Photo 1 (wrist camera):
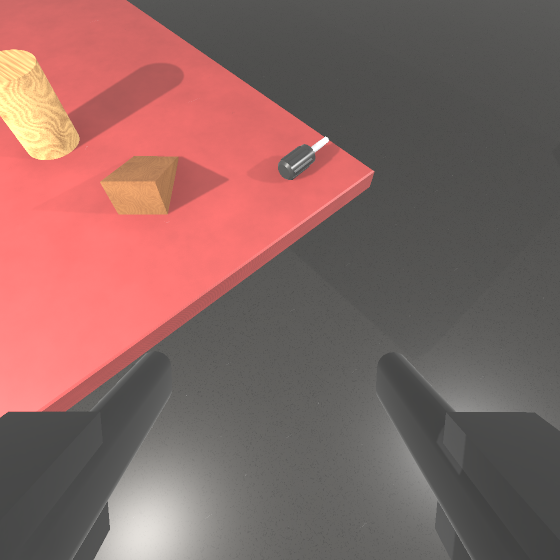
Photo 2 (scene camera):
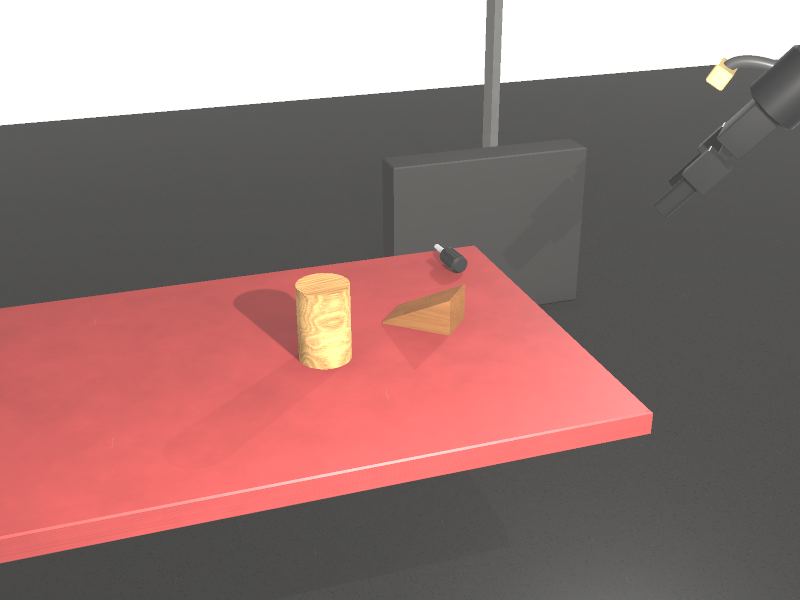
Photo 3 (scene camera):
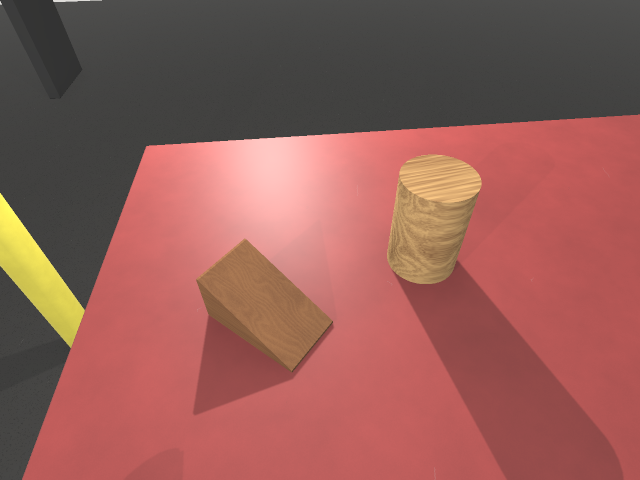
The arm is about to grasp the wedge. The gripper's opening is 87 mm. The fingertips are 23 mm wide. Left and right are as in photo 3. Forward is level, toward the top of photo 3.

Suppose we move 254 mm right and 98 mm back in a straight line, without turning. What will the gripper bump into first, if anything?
Nothing
